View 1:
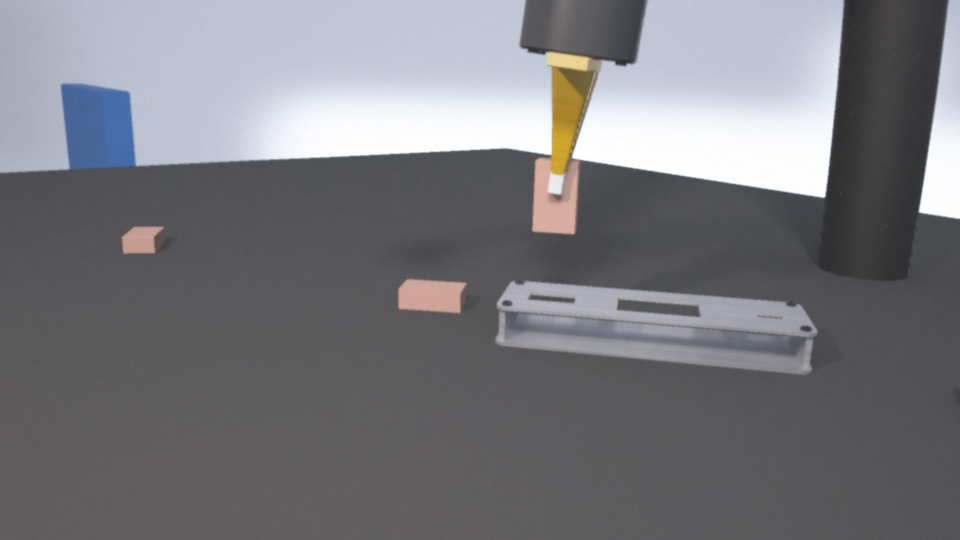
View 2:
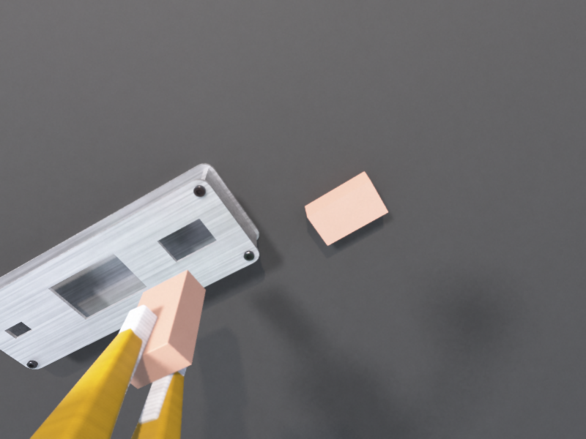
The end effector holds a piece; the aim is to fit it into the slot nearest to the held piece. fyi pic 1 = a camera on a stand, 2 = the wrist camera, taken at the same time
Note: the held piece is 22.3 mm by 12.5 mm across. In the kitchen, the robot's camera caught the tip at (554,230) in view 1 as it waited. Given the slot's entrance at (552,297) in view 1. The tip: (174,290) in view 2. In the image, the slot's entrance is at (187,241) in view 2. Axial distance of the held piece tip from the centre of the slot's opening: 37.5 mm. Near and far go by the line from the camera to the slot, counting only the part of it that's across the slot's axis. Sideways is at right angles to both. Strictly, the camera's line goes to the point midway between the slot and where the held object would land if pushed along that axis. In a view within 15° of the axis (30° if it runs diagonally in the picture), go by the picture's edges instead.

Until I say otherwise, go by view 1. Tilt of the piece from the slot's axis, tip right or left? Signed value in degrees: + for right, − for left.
0

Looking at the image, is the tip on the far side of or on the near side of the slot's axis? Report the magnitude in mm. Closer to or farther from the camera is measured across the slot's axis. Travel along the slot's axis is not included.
Far side, 1 mm

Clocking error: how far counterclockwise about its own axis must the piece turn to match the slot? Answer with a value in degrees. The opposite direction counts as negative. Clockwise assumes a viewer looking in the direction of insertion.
0
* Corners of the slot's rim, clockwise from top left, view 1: (531,291), (576,295), (574,303), (527,299)
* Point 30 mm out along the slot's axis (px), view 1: (555,244)
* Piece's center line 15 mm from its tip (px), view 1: (556,203)
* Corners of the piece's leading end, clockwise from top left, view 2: (143,291), (187,269), (205,289), (162,310)
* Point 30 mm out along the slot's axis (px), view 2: (176,279)
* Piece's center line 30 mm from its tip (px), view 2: (157,347)
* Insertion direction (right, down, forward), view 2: [-0.08, -0.50, 0.86]
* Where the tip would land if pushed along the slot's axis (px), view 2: (189,241)
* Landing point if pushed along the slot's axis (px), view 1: (551,297)
